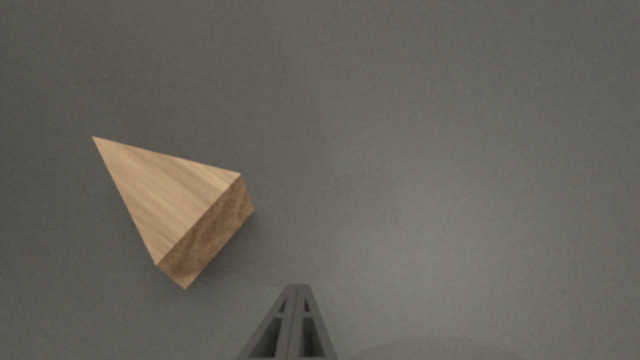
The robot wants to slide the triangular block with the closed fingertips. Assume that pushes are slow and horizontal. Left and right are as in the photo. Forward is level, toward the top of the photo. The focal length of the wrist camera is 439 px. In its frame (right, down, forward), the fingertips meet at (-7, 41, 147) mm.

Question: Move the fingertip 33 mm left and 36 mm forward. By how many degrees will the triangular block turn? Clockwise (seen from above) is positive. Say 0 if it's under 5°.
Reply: -19

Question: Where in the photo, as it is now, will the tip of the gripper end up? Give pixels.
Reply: (211, 206)

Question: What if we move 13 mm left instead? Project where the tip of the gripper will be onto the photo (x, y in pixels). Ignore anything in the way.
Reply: (258, 304)

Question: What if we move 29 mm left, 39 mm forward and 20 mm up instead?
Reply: (212, 174)

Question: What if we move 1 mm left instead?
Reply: (297, 303)

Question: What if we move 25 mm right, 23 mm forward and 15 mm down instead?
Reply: (366, 250)
